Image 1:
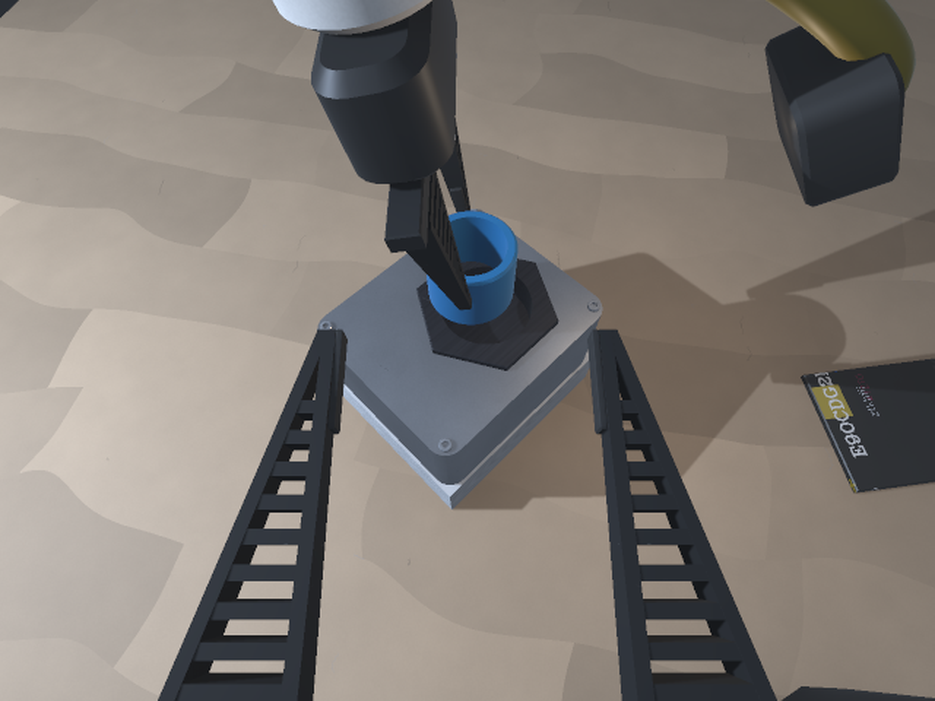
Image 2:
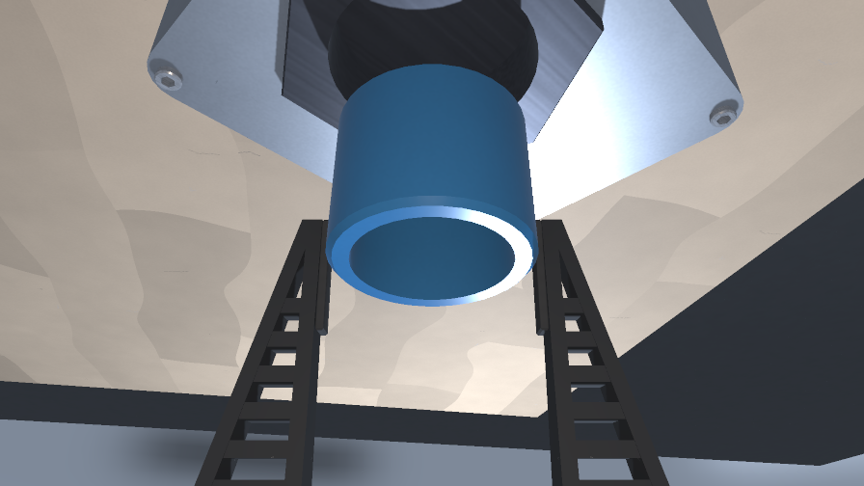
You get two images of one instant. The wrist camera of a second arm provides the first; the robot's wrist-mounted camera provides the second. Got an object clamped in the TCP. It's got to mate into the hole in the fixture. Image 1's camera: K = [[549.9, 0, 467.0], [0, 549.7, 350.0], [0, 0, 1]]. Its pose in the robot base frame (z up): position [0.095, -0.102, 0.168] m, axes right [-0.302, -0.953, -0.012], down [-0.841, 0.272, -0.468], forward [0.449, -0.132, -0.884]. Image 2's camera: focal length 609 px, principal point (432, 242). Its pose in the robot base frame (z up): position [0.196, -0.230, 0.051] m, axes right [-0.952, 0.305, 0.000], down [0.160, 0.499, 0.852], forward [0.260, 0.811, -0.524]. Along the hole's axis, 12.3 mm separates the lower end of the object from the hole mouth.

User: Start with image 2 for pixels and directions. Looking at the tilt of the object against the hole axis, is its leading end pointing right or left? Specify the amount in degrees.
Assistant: 0.0°
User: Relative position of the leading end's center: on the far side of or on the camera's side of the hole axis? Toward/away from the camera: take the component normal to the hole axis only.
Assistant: Far side
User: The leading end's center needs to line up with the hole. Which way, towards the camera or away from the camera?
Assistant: Towards
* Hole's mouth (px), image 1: (486, 303)
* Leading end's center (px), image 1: (470, 288)
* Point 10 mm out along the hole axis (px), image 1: (486, 291)
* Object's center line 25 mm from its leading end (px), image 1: (470, 251)
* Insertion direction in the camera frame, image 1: [0.01, 0.47, 0.88]
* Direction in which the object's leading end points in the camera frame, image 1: [0.01, 0.47, 0.88]
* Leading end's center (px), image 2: (432, 135)
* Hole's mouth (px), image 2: (433, 65)
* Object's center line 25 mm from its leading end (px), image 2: (432, 243)
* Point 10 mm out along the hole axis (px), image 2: (433, 102)
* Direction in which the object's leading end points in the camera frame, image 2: [0.00, -0.85, 0.52]
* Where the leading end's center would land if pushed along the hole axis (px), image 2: (432, 91)
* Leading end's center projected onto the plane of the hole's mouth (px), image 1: (471, 303)
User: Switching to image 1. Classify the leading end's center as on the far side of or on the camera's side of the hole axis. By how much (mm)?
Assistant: Far side, 0.1 mm
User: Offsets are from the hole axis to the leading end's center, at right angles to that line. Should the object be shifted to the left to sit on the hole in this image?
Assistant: No
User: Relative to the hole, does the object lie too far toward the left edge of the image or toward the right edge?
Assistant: It lies too far toward the left edge.
